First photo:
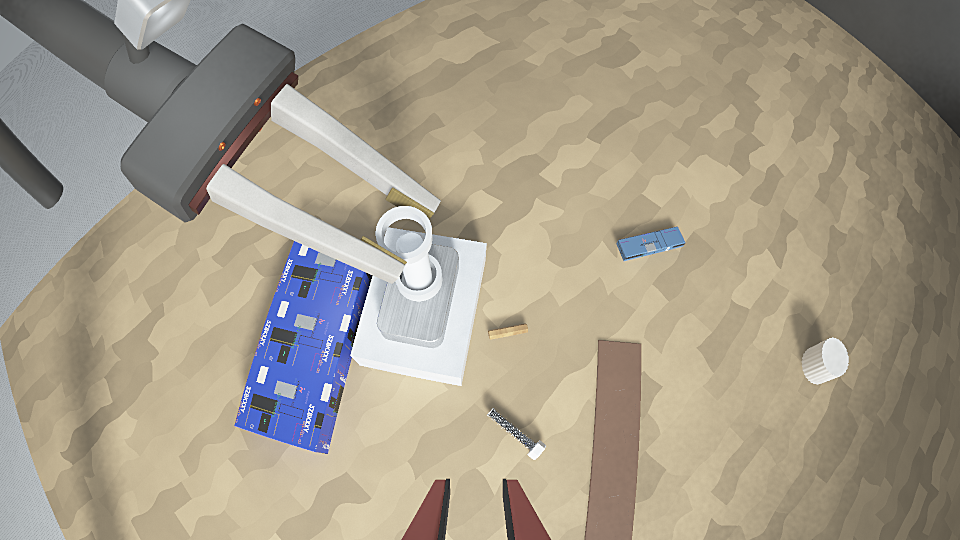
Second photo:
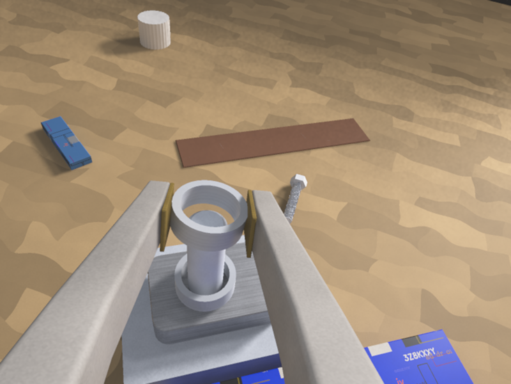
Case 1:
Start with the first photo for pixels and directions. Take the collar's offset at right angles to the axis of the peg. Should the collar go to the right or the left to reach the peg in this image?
The right

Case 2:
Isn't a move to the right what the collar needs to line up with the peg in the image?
Yes

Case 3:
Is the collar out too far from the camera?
Yes

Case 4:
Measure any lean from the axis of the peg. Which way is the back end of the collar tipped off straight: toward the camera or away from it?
The back end is tipped toward the camera.

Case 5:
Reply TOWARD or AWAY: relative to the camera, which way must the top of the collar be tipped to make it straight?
AWAY

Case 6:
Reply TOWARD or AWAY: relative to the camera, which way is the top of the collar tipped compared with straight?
TOWARD
